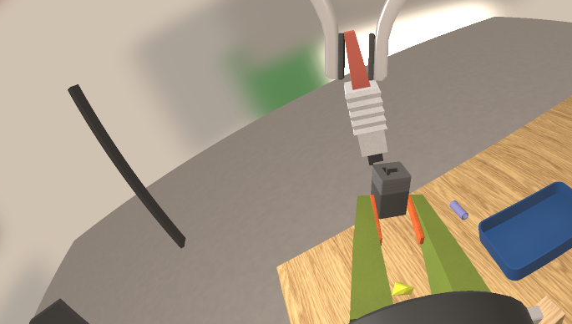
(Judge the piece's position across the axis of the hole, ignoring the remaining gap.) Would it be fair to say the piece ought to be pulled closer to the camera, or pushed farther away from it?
pulled

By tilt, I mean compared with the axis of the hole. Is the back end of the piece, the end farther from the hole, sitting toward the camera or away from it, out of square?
Toward the camera

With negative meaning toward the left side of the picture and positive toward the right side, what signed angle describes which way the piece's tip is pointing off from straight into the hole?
+11.9°

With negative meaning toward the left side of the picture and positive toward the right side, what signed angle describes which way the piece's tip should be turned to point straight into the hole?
-11.9°

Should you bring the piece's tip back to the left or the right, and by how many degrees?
The left, 11.9°

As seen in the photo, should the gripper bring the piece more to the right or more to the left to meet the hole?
It should bring it more to the right.

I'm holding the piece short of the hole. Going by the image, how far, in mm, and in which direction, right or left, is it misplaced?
8.2 mm, left

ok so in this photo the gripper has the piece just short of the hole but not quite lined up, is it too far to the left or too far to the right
too far to the left
